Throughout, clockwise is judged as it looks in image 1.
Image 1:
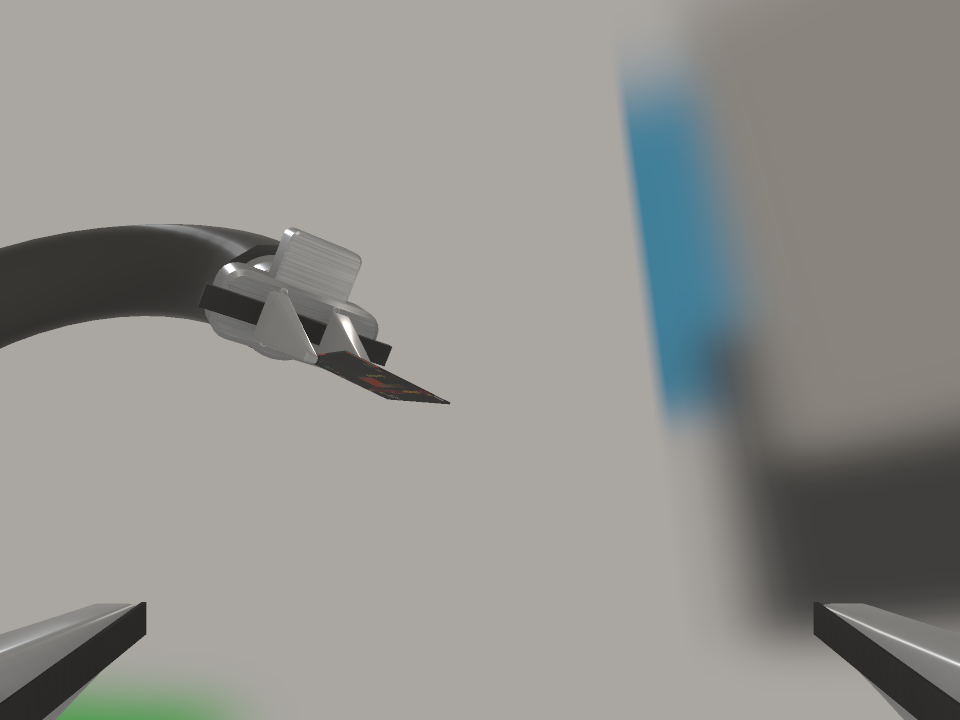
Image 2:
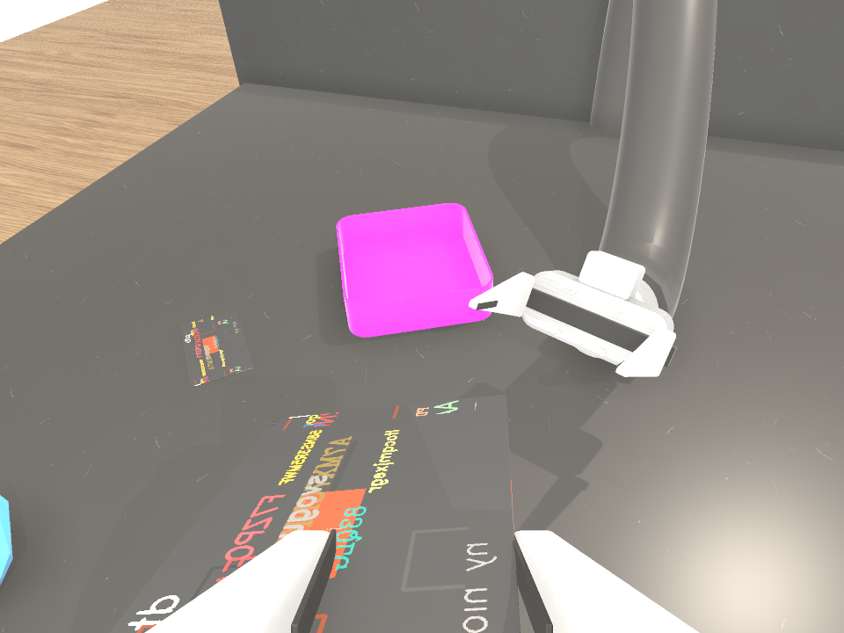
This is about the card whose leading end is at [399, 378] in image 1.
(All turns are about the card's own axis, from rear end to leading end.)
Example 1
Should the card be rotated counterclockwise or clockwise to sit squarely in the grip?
counterclockwise

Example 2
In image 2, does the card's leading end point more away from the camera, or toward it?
away
